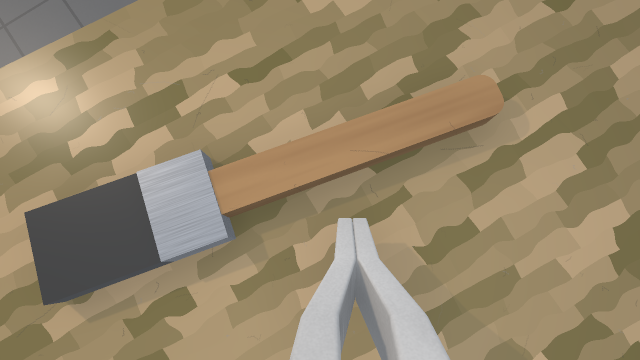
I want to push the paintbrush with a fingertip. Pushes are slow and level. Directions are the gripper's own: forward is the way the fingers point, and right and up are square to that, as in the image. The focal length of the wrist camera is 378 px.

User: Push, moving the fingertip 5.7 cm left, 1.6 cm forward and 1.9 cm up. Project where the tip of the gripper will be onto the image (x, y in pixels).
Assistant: (206, 177)

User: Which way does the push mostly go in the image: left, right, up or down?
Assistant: left

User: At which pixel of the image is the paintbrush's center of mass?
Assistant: (240, 187)

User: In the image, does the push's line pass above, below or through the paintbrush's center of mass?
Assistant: Through it

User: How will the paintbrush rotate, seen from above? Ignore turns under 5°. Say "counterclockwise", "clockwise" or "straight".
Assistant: straight

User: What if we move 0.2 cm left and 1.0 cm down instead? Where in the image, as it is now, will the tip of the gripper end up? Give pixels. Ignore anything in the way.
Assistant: (347, 259)

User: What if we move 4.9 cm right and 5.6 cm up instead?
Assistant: (516, 93)
